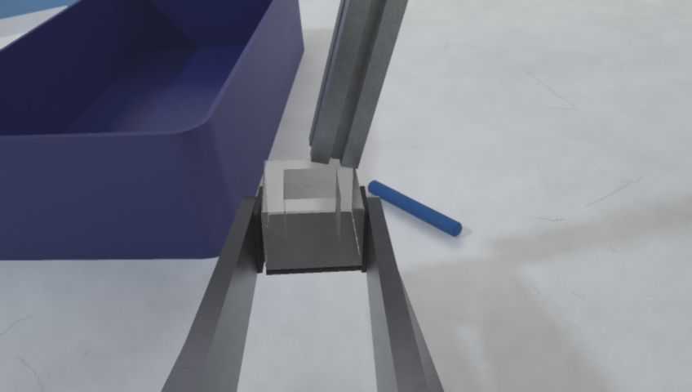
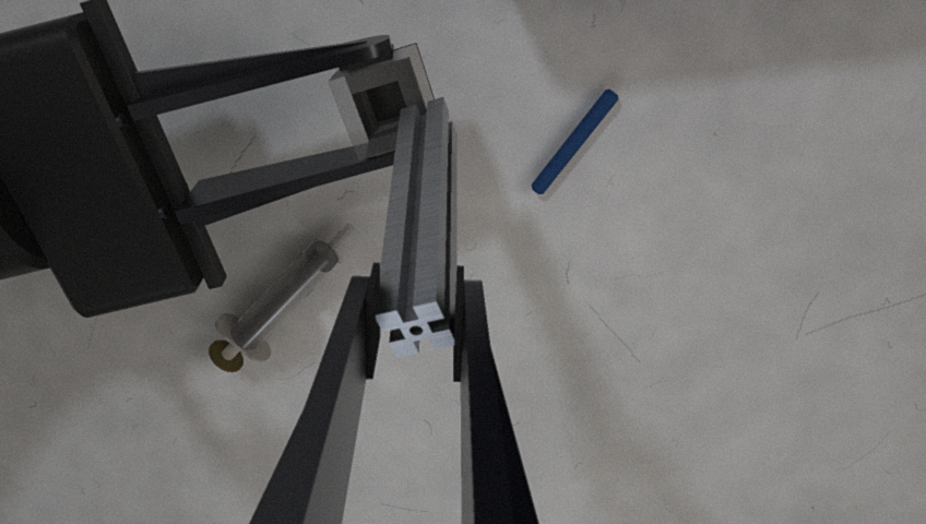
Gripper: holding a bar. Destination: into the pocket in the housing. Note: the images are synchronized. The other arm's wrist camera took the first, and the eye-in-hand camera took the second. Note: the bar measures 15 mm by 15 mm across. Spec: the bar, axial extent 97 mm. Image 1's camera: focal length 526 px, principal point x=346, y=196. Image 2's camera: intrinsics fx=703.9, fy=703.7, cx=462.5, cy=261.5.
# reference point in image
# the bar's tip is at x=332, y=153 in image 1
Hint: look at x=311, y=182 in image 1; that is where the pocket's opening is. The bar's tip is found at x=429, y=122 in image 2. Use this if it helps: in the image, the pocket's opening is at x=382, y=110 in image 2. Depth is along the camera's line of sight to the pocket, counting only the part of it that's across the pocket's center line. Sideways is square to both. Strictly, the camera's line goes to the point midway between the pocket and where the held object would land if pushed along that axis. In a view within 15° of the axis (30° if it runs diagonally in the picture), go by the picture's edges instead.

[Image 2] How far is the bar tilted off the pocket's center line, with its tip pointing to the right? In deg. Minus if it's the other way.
-7.2
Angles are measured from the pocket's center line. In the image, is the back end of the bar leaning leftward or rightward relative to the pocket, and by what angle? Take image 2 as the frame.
Rightward, 7.2°
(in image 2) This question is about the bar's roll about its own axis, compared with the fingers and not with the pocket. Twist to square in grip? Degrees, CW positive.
+20.1°
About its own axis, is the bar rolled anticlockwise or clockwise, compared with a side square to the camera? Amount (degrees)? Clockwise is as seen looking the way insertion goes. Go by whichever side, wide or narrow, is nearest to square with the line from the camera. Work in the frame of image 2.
Anticlockwise, 22.3°
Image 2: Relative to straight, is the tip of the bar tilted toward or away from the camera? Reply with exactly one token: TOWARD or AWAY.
TOWARD
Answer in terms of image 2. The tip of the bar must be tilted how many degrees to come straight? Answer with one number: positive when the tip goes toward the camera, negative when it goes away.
-10.1°
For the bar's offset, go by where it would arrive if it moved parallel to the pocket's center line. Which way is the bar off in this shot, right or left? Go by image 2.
It's off to the right.
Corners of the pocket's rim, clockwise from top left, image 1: x=283, y=169, x=336, y=167, x=340, y=197, x=283, y=199
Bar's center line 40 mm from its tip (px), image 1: x=364, y=32
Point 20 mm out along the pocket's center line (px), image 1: x=310, y=122
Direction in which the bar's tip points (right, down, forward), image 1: [-0.24, 0.80, 0.54]
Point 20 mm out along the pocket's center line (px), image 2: x=373, y=129
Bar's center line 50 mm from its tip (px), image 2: x=423, y=210
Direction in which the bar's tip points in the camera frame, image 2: [0.00, -0.65, 0.76]
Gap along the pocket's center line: 1.9 mm
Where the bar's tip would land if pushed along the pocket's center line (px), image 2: x=429, y=120
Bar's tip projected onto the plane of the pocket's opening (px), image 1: x=332, y=158
